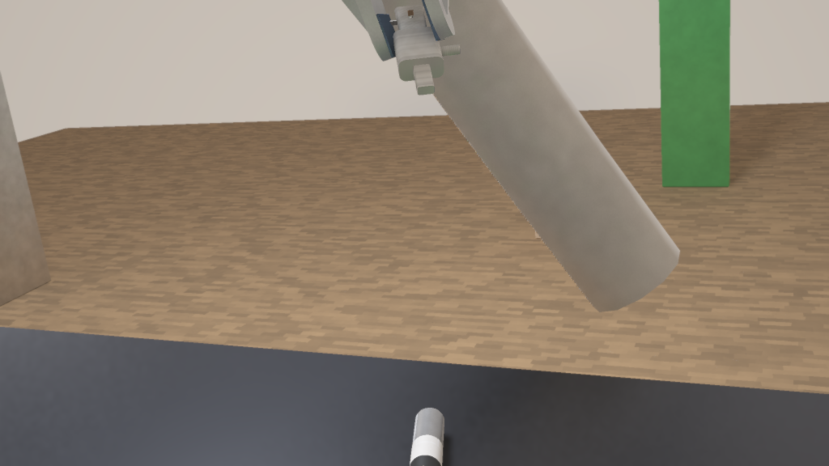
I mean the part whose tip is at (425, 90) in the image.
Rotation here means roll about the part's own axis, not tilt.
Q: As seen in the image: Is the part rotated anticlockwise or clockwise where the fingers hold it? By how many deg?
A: 19° clockwise
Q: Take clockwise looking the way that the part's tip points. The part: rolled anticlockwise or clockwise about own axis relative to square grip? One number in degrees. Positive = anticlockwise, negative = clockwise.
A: 19
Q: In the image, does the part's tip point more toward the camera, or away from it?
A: Toward
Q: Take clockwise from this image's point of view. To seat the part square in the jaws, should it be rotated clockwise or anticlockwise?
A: Anticlockwise
